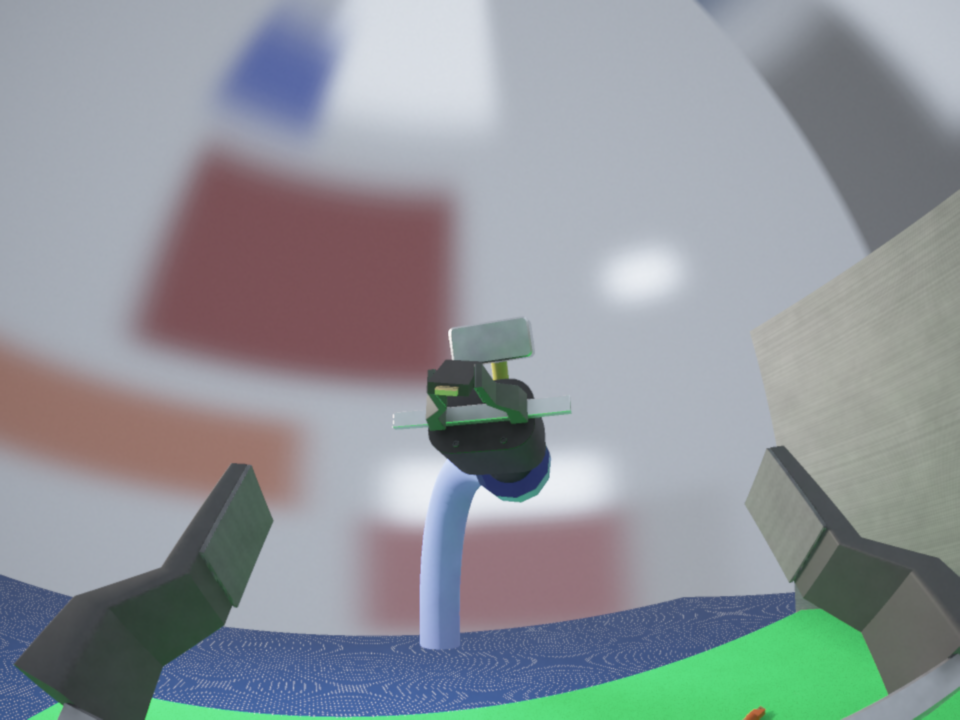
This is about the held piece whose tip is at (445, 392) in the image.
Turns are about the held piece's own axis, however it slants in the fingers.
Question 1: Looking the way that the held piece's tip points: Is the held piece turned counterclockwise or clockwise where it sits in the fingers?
Counterclockwise
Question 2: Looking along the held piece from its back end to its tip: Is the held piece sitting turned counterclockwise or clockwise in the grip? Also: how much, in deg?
Counterclockwise, 11 degrees
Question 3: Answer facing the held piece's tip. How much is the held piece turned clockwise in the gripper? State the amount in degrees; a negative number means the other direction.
11
